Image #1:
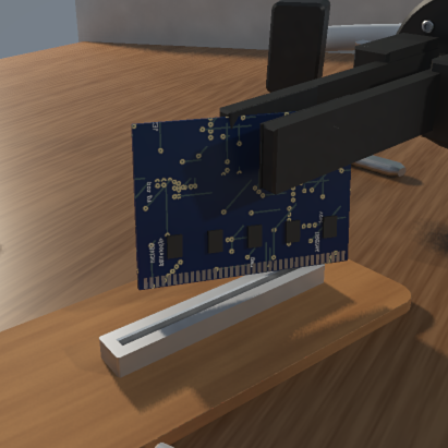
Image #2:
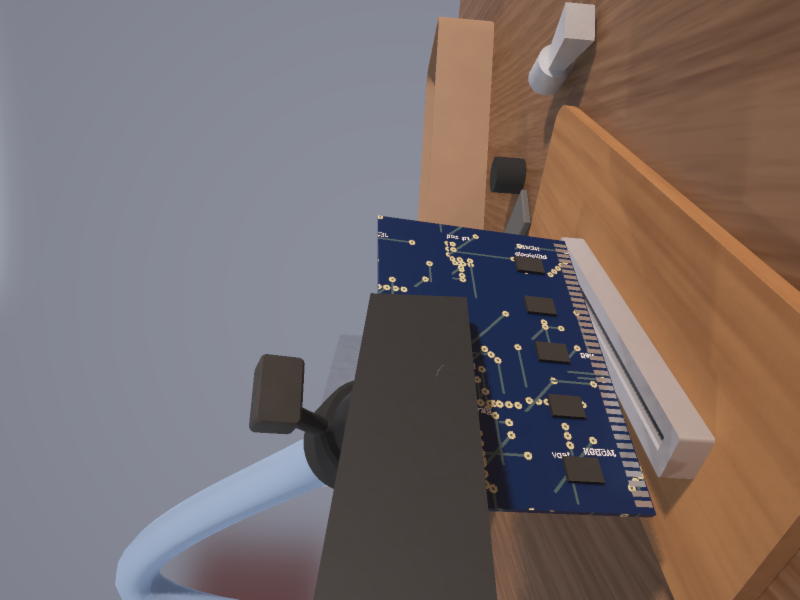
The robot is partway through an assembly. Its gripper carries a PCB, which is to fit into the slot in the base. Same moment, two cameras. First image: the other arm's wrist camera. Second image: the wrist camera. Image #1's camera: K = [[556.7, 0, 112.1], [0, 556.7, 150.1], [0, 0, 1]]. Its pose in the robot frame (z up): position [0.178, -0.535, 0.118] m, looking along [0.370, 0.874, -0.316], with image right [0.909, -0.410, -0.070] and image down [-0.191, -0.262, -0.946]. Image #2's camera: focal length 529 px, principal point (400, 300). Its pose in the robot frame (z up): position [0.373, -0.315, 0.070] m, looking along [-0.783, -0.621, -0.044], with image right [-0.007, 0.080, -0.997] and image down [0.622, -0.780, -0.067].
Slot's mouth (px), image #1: (221, 298)
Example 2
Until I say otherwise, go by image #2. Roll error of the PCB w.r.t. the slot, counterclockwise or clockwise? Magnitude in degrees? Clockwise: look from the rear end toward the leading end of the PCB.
Clockwise, 17°
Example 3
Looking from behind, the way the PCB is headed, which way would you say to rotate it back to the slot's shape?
Counterclockwise.
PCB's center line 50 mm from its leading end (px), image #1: (246, 128)
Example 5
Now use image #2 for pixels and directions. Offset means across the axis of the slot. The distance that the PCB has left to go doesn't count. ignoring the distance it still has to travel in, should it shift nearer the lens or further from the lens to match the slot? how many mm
further from the lens, 11 mm
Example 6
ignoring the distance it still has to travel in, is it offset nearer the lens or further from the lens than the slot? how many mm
nearer the lens, 11 mm
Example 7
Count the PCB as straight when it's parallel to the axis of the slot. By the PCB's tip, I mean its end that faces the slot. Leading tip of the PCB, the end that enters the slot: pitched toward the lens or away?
Away
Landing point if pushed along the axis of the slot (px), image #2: (616, 354)
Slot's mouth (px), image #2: (598, 328)
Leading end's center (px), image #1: (246, 274)
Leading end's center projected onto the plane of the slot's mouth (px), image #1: (246, 284)
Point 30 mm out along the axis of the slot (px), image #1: (220, 215)
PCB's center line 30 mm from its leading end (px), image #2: (482, 341)
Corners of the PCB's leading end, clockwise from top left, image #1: (142, 288), (340, 259), (343, 261), (143, 290)
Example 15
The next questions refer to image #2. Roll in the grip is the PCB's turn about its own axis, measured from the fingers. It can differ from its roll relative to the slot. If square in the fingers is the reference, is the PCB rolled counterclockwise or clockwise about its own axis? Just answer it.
Clockwise
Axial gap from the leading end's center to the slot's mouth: 4 mm
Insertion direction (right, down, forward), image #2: [1.00, 0.07, 0.04]
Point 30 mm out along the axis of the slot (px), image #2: (485, 321)
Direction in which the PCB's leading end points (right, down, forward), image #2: [0.98, 0.11, 0.18]
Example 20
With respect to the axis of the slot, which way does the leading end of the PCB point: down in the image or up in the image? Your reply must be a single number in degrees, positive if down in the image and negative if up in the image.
2
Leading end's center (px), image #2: (600, 353)
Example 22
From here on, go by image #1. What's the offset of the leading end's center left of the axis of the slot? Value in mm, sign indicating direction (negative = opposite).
-8
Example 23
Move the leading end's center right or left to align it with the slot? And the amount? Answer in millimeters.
Left, 8 mm
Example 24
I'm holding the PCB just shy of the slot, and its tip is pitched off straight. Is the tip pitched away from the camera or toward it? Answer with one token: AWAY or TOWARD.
TOWARD
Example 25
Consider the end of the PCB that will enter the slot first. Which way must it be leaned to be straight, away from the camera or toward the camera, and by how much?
Away from the camera, 8°
